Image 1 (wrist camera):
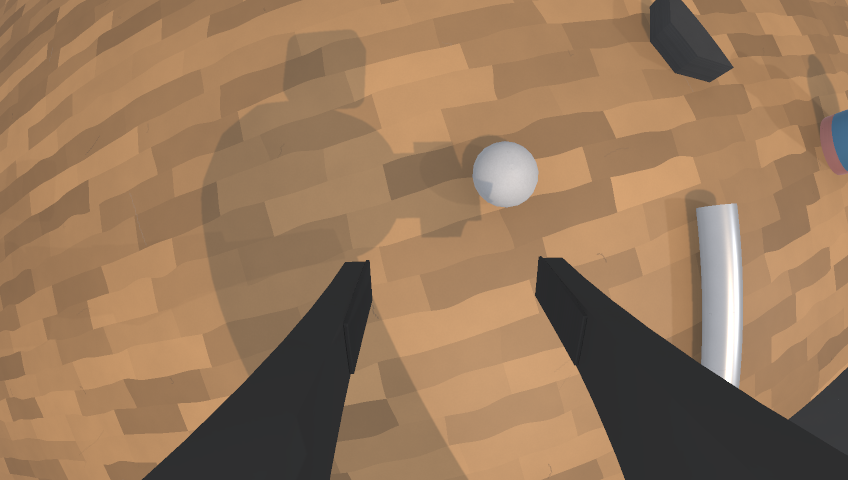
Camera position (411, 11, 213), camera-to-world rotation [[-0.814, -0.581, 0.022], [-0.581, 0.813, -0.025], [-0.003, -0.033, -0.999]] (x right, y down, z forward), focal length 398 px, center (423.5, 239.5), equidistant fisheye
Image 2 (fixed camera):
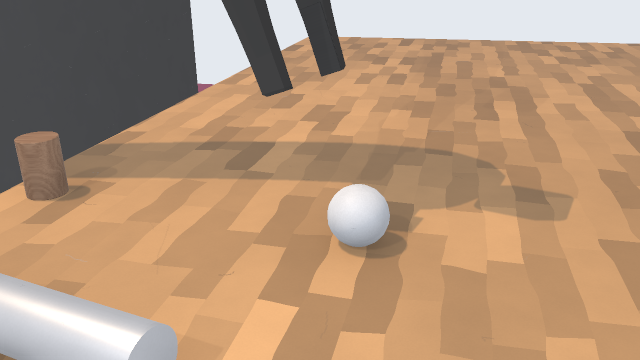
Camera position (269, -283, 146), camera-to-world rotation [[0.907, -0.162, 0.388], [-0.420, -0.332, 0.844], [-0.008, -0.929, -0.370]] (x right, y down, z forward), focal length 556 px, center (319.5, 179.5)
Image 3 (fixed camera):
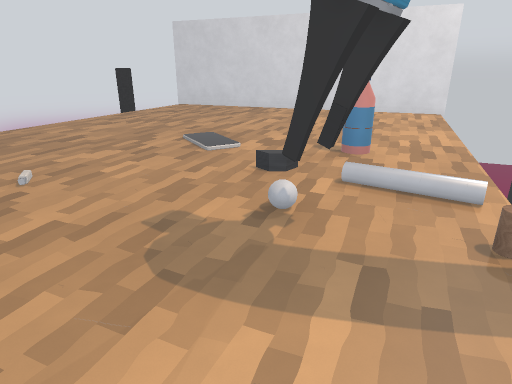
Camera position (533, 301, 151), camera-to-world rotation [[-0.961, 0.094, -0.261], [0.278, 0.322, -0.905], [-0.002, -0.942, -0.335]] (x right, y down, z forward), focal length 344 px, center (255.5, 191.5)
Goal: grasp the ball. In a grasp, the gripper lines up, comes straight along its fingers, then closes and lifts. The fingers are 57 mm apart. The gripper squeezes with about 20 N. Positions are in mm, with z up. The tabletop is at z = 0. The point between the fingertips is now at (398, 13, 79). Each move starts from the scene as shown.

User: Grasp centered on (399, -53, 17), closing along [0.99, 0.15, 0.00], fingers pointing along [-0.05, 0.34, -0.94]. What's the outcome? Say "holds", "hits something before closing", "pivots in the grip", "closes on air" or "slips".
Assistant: holds

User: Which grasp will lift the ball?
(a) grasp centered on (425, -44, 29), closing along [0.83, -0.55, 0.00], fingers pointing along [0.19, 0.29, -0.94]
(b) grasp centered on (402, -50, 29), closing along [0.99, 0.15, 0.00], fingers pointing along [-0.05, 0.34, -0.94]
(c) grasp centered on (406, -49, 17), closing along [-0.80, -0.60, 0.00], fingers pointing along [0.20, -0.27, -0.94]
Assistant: (c)

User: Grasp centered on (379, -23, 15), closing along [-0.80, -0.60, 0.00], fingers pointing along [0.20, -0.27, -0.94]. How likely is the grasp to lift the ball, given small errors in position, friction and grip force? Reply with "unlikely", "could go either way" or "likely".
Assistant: unlikely

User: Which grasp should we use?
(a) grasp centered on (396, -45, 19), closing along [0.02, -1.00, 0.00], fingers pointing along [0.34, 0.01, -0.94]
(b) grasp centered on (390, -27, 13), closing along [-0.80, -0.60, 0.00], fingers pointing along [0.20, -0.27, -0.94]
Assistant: (a)

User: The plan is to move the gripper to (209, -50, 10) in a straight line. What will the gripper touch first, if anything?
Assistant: The steel rod
